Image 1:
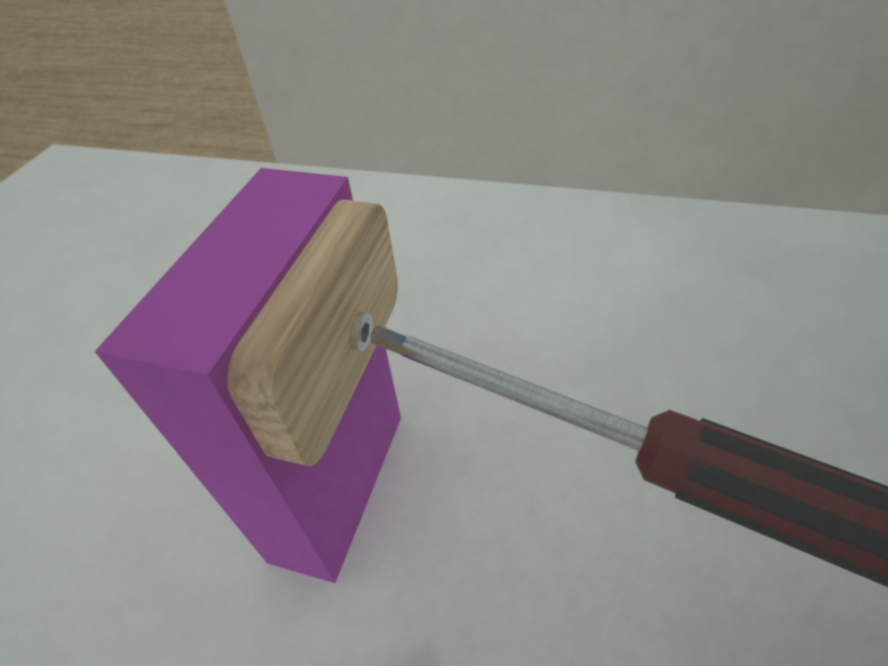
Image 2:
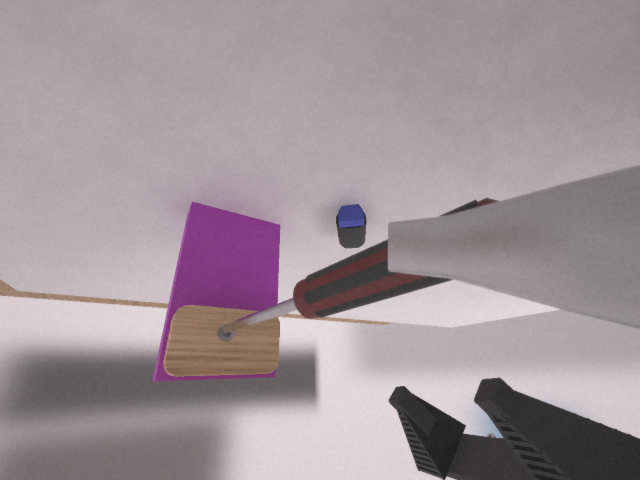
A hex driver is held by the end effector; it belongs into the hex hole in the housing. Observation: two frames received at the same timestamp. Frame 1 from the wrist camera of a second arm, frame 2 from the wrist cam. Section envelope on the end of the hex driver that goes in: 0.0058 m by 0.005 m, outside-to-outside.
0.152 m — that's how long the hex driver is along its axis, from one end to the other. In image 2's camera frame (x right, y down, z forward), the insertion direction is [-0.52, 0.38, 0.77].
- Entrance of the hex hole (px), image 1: (365,332)
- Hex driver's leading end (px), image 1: (374,333)
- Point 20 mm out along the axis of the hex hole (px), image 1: (436,344)
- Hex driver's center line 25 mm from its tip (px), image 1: (457,366)
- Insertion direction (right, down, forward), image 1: [-0.96, -0.16, 0.24]
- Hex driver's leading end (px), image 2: (225,329)
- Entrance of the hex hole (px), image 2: (226,332)
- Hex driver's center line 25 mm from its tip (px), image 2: (247,321)
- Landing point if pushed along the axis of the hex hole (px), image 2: (225,329)
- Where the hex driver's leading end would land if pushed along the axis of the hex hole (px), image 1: (367,332)
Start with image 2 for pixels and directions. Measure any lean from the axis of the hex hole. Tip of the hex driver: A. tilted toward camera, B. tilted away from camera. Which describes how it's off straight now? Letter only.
A
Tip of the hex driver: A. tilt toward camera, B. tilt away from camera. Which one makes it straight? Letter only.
B
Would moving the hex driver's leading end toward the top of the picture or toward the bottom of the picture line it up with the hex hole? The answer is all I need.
Down
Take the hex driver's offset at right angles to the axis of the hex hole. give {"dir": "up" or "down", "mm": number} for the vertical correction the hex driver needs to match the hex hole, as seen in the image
{"dir": "down", "mm": 1.9}
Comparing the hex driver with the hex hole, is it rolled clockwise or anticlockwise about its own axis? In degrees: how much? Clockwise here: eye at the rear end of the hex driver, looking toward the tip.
13 degrees anticlockwise
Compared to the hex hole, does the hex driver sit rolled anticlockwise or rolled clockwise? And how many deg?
13 degrees anticlockwise
